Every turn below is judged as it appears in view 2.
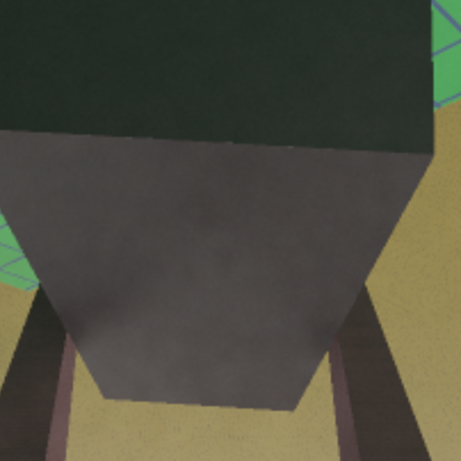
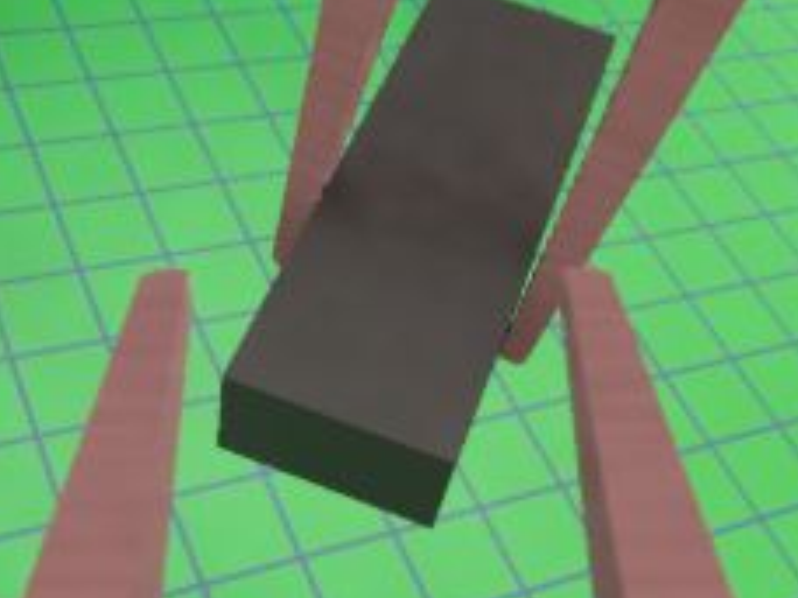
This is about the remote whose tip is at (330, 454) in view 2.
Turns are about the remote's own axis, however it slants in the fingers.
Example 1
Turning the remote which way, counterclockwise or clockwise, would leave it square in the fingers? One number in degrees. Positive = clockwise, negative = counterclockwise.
+4.0
